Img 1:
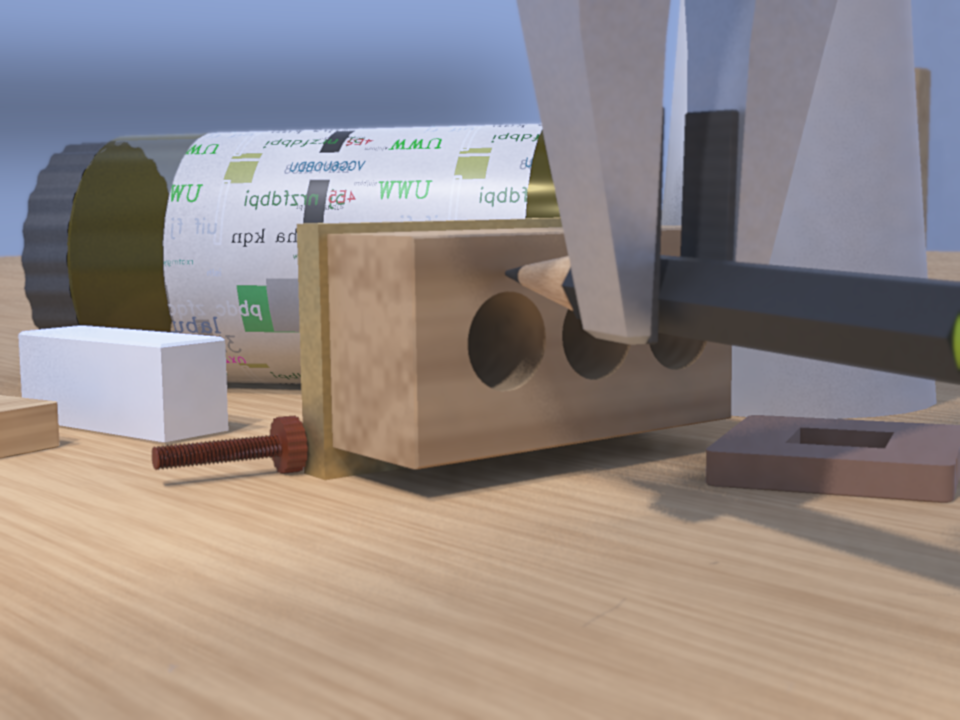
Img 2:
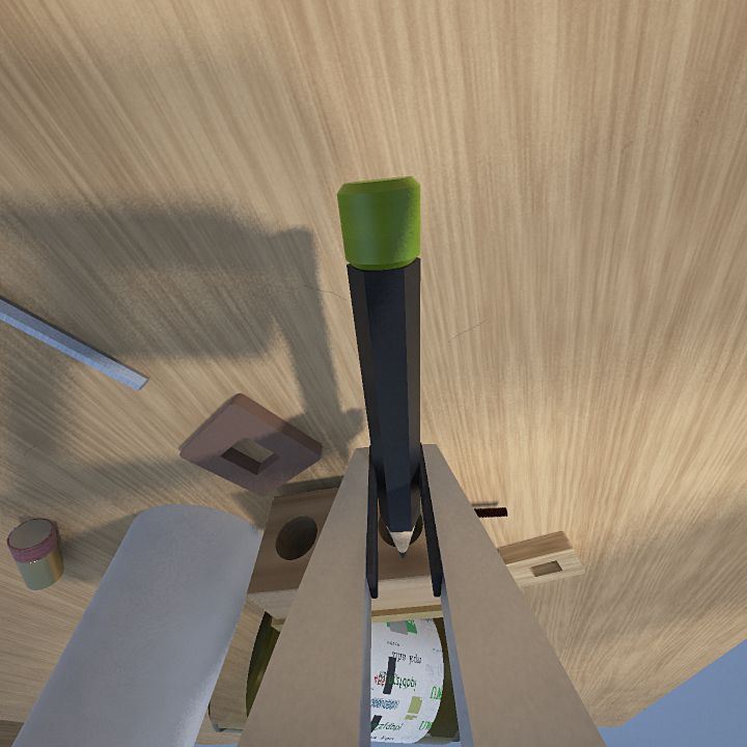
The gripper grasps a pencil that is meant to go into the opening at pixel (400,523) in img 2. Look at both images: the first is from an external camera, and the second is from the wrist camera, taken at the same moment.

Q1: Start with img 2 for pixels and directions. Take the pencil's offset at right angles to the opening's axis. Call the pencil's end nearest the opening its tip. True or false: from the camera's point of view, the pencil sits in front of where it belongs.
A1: True

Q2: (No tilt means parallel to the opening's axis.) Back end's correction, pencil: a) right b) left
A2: b

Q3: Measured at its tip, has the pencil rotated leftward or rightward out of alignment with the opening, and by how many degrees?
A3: Leftward, 8°

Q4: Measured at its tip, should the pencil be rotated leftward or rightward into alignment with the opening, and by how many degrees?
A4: Rightward, 8°
